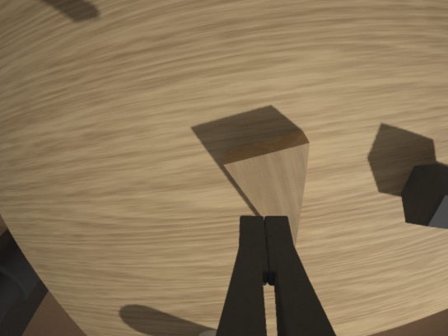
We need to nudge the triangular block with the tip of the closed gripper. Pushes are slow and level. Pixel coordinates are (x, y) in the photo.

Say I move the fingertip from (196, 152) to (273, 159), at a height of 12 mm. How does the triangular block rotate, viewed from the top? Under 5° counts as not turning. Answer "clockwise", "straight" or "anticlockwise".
clockwise
